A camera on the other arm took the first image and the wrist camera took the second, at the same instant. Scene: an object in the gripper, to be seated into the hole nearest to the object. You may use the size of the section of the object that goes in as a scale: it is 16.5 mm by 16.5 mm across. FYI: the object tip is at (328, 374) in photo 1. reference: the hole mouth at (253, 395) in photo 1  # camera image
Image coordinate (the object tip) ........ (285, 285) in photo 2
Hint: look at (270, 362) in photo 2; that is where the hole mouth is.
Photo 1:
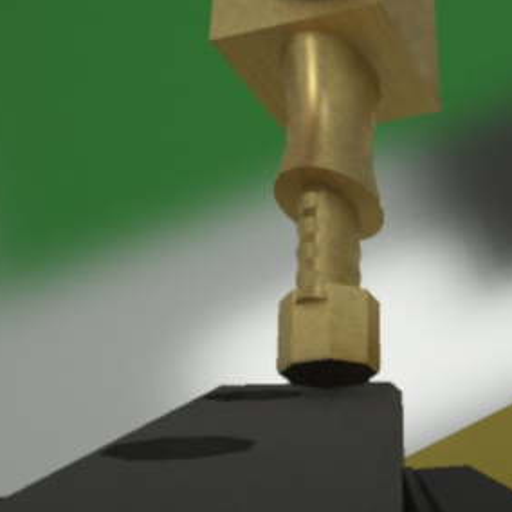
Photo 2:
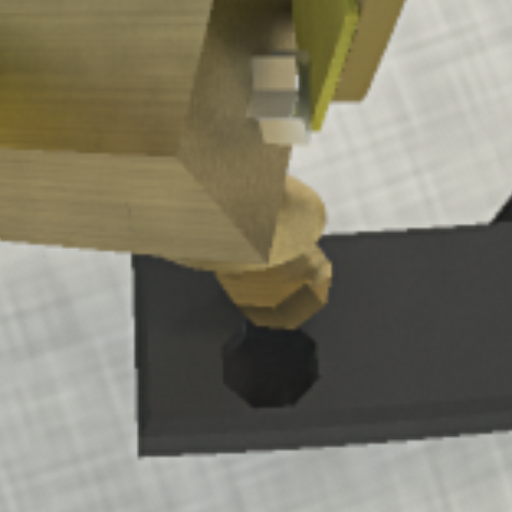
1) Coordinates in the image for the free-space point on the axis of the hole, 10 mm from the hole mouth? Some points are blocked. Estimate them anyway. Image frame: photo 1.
(254, 335)

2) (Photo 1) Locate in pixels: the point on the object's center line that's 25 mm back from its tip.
(330, 239)

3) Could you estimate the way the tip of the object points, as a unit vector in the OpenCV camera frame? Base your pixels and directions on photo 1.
[0.03, 0.85, -0.53]

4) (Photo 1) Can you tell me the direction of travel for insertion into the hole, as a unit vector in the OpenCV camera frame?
[0.02, 0.98, -0.18]

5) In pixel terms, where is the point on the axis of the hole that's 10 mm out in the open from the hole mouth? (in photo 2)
(275, 342)

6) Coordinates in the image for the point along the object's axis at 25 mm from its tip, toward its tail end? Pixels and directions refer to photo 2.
(241, 233)

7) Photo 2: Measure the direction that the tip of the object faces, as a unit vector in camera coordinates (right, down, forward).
[0.45, 0.50, 0.74]

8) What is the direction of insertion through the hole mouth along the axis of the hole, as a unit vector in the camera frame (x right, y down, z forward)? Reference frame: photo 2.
[0.08, 0.57, 0.82]

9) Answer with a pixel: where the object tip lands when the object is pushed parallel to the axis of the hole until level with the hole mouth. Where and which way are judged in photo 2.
(284, 293)

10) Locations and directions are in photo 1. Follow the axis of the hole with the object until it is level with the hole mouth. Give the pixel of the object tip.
(328, 395)

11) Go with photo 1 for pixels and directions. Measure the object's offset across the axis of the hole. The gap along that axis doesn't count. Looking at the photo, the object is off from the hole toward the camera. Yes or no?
Yes

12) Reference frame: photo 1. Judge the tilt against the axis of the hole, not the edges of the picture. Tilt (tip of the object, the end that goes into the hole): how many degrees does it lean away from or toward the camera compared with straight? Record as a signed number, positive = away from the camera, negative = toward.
-22°

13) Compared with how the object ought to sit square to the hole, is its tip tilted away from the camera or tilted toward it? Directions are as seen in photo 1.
Toward it

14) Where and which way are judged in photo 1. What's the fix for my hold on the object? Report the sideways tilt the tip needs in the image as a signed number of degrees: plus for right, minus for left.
2°

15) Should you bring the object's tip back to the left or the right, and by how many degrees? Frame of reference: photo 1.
The right, 2°
